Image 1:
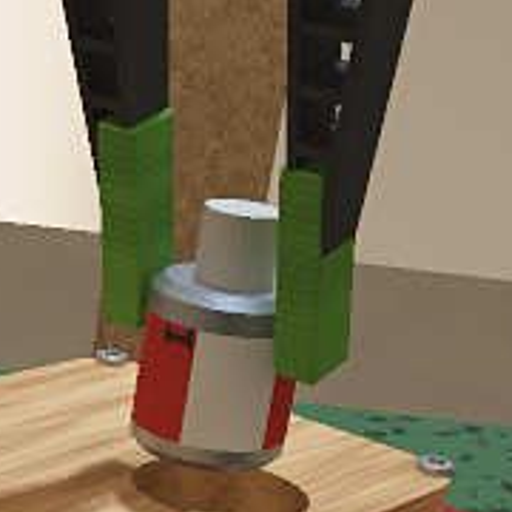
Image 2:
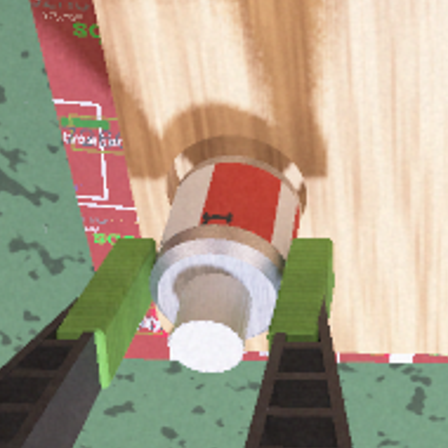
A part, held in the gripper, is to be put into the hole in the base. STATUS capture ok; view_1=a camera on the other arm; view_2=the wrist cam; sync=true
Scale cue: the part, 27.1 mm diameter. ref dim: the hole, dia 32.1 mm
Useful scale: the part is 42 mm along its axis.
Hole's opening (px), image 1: (220, 488)
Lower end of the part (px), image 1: (204, 449)
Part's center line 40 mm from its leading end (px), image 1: (243, 219)
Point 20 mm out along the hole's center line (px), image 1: (239, 380)
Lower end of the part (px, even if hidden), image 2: (239, 200)
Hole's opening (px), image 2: (236, 193)
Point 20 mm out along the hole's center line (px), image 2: (222, 253)
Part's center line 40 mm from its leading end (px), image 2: (208, 339)
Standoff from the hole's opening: 7.5 mm
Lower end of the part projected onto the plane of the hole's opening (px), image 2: (244, 179)
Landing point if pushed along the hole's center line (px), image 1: (197, 489)
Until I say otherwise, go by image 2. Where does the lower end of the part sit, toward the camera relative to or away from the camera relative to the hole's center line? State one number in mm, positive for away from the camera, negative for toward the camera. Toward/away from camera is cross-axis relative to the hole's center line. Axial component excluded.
-4.5
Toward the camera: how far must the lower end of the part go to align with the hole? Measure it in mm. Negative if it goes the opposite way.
-4.5
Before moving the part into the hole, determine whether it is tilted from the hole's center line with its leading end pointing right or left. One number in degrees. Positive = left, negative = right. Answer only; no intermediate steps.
0
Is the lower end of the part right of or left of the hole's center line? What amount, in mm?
Right, 1.0 mm
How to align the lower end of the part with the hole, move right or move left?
Left
